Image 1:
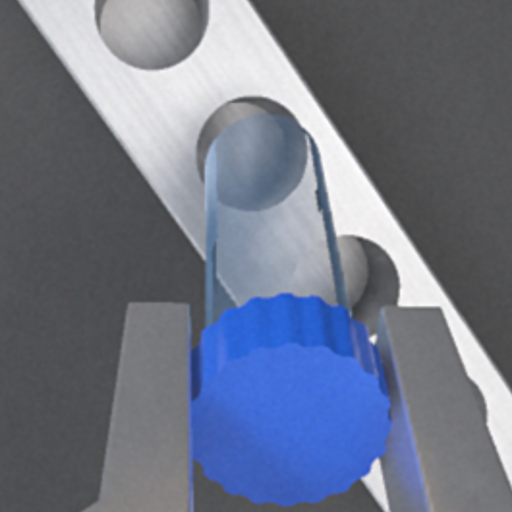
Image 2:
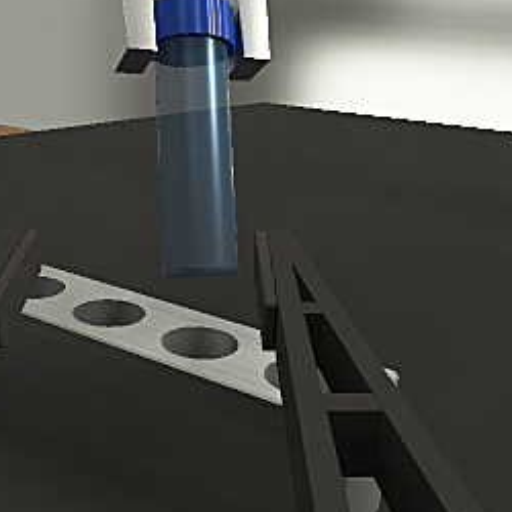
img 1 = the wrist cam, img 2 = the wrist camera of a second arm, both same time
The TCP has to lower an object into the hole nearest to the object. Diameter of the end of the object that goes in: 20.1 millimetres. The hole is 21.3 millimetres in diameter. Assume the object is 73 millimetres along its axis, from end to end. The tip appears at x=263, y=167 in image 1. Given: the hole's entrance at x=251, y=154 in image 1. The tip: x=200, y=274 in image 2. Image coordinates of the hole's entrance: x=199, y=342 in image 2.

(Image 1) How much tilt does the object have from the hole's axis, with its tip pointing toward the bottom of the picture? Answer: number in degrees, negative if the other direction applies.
-24.3
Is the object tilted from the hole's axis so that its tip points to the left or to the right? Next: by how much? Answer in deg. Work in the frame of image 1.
right, 2.6 degrees
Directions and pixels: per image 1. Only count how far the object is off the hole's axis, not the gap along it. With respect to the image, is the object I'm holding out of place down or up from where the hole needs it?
down
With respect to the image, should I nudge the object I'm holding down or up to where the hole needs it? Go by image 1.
up
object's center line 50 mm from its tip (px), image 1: x=278, y=324
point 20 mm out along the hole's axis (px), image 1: x=263, y=154
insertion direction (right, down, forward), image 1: [-0.02, -0.23, 0.97]
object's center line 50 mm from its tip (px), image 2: x=192, y=93
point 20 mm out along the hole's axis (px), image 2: x=204, y=272
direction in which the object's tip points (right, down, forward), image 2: [0.05, 0.99, -0.13]
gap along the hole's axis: 19 mm
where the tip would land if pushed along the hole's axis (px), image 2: x=196, y=339
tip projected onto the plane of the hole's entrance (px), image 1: x=252, y=165
